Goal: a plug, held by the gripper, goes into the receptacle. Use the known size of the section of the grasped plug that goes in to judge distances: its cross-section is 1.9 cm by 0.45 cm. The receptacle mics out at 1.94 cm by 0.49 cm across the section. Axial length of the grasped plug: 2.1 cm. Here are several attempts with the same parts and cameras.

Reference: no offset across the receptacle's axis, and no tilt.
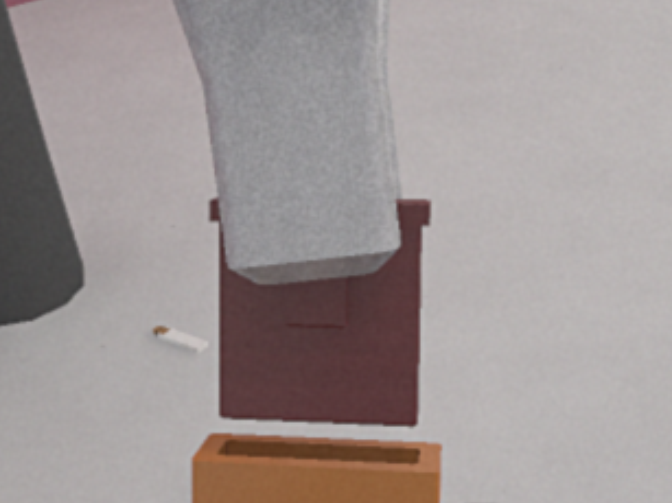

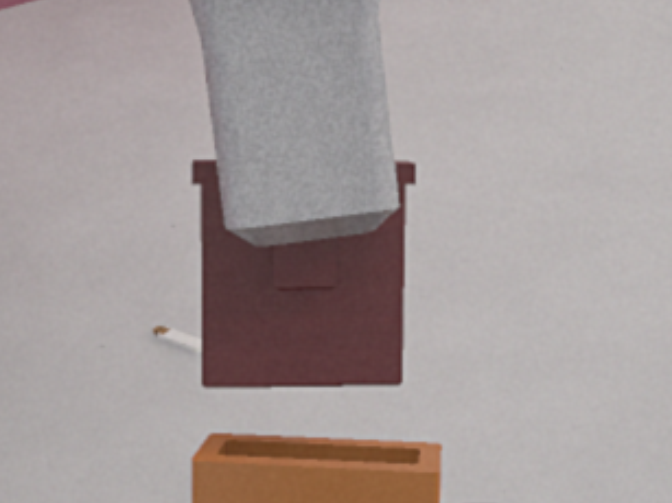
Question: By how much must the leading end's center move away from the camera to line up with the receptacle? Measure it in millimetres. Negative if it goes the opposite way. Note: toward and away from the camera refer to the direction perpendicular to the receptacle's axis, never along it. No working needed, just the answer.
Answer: 0

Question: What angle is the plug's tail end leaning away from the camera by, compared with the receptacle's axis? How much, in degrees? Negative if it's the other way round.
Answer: 0
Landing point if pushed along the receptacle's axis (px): [301, 453]
